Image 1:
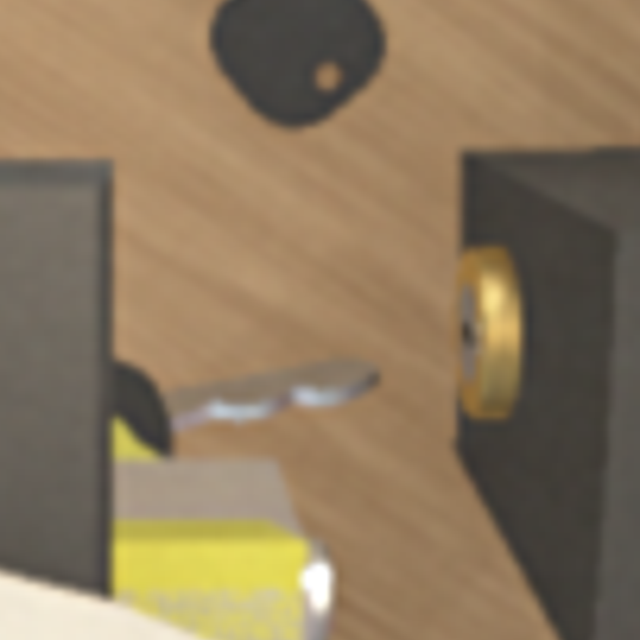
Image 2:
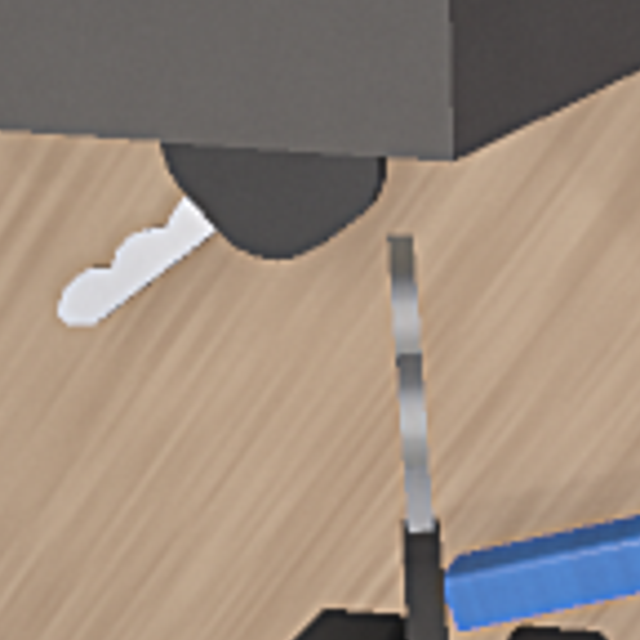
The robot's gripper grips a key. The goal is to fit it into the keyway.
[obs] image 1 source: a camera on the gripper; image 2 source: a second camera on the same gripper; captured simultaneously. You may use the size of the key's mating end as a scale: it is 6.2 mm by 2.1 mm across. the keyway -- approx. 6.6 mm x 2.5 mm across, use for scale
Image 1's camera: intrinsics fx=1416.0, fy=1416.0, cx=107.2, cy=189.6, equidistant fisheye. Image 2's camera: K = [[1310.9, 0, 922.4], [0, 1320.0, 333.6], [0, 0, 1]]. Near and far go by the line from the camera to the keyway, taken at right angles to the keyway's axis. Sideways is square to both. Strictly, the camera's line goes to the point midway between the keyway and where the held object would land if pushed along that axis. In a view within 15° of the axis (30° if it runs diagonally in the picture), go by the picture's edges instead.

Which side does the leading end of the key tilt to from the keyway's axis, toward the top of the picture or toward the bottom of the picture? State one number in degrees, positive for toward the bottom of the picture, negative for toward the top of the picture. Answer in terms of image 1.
-9
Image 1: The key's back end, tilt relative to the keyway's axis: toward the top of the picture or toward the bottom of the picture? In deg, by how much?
Down, 9°
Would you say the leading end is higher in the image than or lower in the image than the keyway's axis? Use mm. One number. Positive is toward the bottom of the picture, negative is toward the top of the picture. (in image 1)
4.4
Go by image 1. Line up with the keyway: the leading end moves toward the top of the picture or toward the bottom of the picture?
Up
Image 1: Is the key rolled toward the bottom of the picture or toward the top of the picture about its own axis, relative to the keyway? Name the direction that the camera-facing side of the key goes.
Down
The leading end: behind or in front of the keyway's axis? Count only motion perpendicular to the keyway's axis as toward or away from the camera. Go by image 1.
Behind
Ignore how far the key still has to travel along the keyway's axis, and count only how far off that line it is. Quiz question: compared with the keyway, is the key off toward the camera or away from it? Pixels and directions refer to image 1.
Away from it
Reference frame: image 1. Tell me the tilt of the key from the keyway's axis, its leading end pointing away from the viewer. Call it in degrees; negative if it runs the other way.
11
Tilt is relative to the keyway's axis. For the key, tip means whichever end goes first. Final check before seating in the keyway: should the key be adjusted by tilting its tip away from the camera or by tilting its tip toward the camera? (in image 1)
It should be adjusted by tilting its tip 11° toward the camera.
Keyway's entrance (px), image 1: (467, 333)
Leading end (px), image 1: (376, 373)
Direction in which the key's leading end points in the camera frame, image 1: [0.98, -0.16, 0.13]
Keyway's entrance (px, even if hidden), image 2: (340, 105)
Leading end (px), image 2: (400, 234)
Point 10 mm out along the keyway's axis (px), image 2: (345, 220)
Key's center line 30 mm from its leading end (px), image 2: (423, 570)
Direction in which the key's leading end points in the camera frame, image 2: [-0.04, -1.00, -0.07]
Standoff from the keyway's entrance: 11.0 mm
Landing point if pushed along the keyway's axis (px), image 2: (395, 109)
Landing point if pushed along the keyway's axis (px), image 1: (466, 370)
